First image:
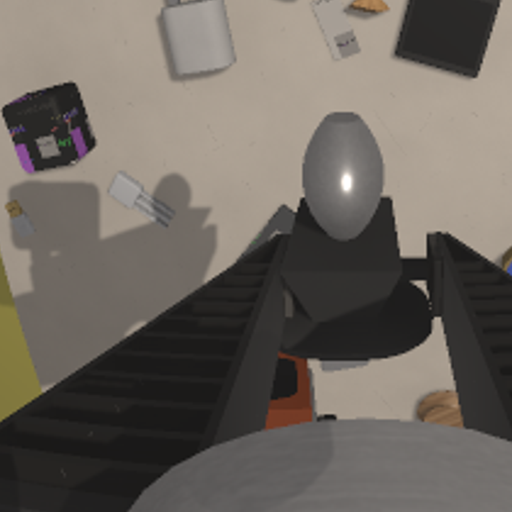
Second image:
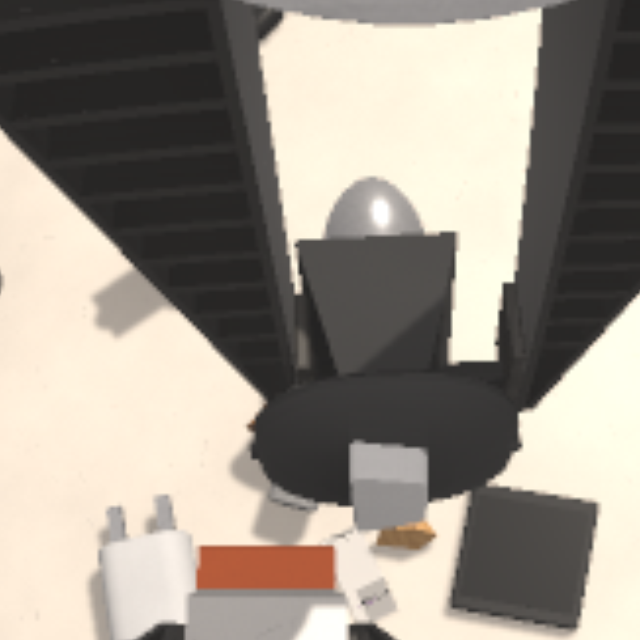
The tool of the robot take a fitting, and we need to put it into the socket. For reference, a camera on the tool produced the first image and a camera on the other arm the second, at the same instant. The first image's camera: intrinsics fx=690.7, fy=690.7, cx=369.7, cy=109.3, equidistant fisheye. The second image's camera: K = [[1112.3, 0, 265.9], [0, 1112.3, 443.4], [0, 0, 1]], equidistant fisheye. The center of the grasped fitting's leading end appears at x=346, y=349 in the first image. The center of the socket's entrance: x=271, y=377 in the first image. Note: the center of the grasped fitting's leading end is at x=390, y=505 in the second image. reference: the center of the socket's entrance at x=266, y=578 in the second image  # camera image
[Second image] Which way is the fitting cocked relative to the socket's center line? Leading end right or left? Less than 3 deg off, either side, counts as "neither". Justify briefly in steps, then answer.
Leading end at x=390, y=505
50 mm back along its center line: x=375, y=265
If it were straight, that would be at x=377, y=262
The difference has a component of 1.5 px left
At about 5.19 px/mm, that's 1.5 / 5.19 = 0.3 mm
Its back end leans asin(0.3 / 50) = 0° that way
So: neither

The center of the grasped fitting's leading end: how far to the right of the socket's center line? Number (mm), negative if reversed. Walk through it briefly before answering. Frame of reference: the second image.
Leading end at x=390, y=505, socket at x=266, y=578
Gap along the axis ≈ 11.3 mm
Pushed straight in, it lands at x=393, y=568
Its miss has a component of 127.0 px right
Scale that way ≈ 5.9 px/mm
Offset = 127.0 / 5.9 = 21.5 mm
So: 21.5

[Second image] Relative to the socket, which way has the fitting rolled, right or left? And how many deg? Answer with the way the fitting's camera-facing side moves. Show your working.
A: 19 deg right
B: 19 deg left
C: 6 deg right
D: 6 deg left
Across its leading end, its midline runs from x=354, y=507 to x=426, y=503
Matched to the socket, that would run from x=354, y=505 to x=425, y=505
So it's rolled about 6° left
So: D
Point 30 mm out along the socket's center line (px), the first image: x=265, y=284
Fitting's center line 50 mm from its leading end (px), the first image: x=343, y=175
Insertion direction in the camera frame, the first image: [0.00, 0.98, 0.18]
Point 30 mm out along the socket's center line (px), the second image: x=266, y=420
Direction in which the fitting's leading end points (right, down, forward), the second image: [0.01, 0.90, -0.44]
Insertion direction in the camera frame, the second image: [0.00, 0.91, -0.42]
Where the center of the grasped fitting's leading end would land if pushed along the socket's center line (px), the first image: x=346, y=383

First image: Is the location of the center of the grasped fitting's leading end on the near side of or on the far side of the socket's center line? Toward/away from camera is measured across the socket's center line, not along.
Near side

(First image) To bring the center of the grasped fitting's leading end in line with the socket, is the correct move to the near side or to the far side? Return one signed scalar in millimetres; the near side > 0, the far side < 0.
-4.6
